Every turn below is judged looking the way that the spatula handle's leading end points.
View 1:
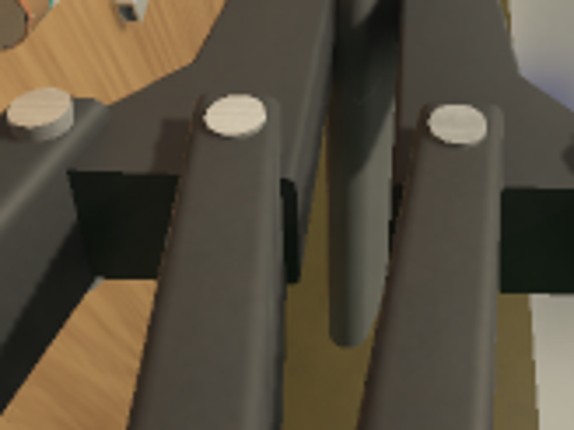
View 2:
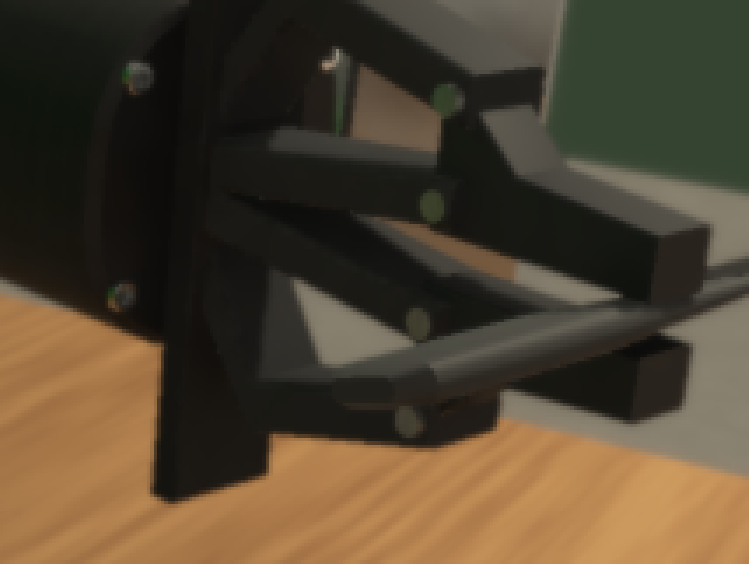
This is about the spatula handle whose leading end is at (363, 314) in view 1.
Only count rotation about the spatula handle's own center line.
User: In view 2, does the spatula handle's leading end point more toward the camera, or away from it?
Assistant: Toward
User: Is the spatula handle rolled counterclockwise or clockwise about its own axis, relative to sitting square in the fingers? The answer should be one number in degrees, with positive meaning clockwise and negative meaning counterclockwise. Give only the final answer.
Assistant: 18.8
